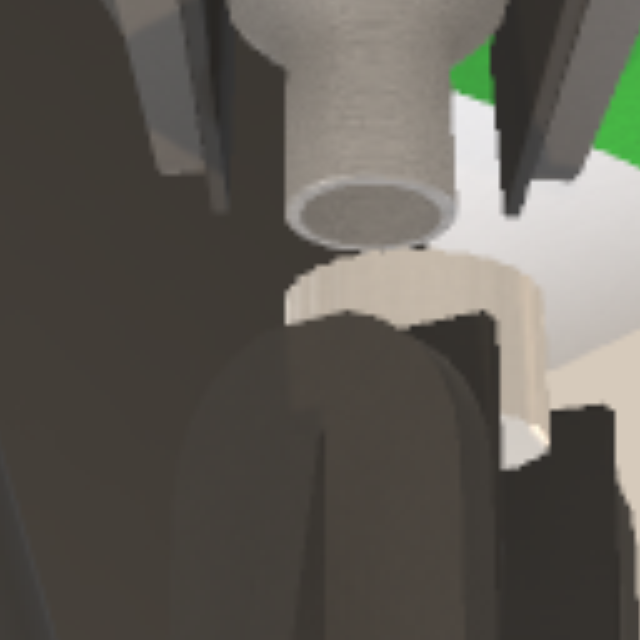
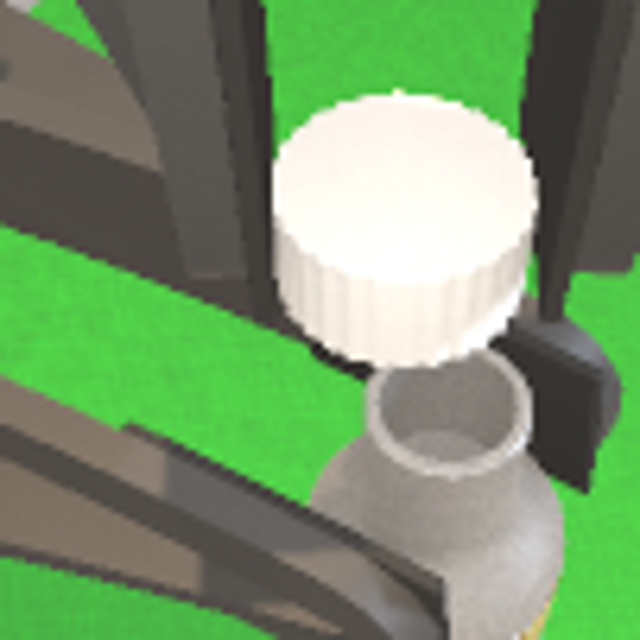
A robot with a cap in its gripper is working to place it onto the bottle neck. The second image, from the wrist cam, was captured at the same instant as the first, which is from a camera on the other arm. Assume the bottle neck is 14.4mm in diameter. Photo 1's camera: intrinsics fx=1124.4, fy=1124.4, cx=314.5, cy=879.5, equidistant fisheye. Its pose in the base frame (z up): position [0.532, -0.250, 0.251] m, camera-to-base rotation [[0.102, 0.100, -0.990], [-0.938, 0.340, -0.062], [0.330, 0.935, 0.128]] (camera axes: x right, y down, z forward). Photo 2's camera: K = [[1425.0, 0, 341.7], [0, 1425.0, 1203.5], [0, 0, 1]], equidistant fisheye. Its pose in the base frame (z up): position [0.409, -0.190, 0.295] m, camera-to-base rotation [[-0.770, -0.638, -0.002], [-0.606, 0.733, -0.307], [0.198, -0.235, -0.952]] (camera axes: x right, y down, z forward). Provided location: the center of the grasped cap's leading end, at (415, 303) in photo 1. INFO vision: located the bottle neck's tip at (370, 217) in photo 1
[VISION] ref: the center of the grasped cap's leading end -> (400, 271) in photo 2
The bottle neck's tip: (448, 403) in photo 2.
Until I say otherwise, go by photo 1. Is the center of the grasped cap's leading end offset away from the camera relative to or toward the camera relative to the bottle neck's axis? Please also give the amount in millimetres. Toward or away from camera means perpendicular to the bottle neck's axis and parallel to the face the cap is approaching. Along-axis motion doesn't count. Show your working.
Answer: Photo 1: leading end at (415, 303), bottle neck at (370, 217)
Photo 2: leading end at (400, 271), bottle neck at (448, 403)
Let g be the gap along the axis, d the offset away from photo 1's camera, and s the offset to the right in photo 1
s ≈ 3.4 mm
In photo 1 it looks 6.8 mm out along the axis: 0.88 g + 0.47 d - 0.01 s = 6.8
In photo 2 it looks -4.8 mm across the axis (right is positive): 0.92 d + 0.4 s = -4.8
Solving: g = 11.3 mm, d = -6.7 mm
Answer: toward, 6.7 mm
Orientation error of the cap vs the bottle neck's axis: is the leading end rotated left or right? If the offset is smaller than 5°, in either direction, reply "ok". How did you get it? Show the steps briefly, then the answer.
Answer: Leading end at (415, 303)
10 mm back along its center line: (417, 424)
If it were straight, that would be at (417, 424)
The difference has a component of 0.0 px right
At about 13.57 px/mm, that's 0.0 / 13.57 = 0.0 mm
Its back end leans asin(0.0 / 10) = 0° that way
Answer: ok
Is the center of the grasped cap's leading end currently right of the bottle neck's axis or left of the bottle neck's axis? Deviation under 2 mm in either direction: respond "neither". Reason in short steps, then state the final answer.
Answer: Leading end at (415, 303), bottle neck at (370, 217)
Gap along the axis ≈ 11.3 mm
Pushed straight on, it lands at (411, 178)
Its miss has a component of 41.8 px right
Scale that way ≈ 12.37 px/mm
Offset = 41.8 / 12.37 = 3.4 mm
Answer: right
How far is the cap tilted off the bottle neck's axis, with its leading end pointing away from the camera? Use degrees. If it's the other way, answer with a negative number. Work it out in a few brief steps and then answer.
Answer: If it were straight, the cap would be seen about 66° from end-on
It's seen about 66° from end-on
Its back end leans 66 - 66 = 0°
Answer: 0
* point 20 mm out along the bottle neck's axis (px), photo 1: (373, 434)
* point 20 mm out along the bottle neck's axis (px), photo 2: (462, 271)
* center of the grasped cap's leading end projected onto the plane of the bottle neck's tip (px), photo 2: (398, 344)
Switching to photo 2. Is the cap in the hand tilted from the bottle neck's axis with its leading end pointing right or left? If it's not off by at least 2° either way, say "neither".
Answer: neither
